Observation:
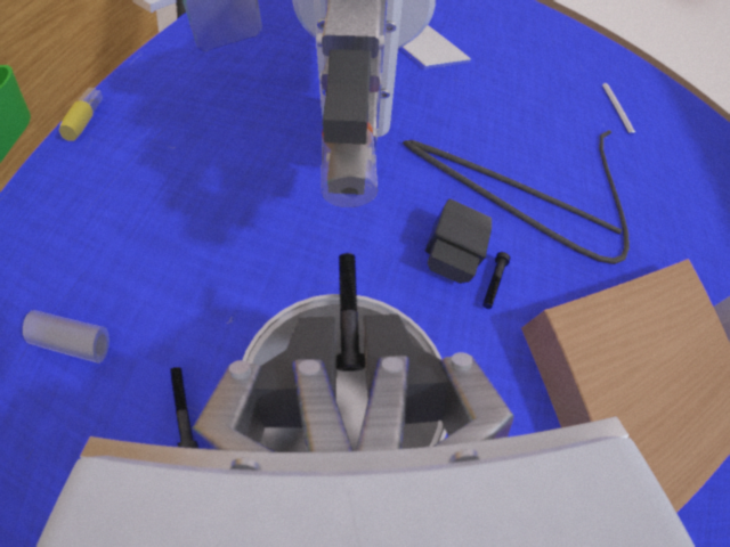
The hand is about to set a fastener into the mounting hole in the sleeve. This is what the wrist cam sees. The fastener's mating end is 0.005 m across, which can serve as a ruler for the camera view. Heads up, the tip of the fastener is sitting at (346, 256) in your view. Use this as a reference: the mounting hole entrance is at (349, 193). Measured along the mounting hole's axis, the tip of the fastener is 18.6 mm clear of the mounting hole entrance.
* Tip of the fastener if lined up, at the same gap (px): (351, 249)
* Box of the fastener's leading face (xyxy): [338, 252, 355, 259]
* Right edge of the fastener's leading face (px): (355, 255)
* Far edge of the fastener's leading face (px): (347, 259)
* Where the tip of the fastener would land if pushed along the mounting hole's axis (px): (345, 200)
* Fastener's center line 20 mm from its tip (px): (349, 324)

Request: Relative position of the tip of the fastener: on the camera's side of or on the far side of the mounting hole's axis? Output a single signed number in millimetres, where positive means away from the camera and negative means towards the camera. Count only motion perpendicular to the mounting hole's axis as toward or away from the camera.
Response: 4.1

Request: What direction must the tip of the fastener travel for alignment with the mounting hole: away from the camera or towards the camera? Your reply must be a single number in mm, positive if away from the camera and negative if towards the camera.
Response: -4.1

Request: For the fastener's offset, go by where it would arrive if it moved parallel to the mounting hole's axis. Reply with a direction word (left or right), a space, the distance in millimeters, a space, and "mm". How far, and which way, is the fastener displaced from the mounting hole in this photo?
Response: left 1.4 mm
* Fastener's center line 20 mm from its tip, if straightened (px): (349, 324)
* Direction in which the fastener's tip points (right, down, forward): [-0.04, -0.91, 0.41]
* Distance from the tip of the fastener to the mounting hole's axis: 4.4 mm
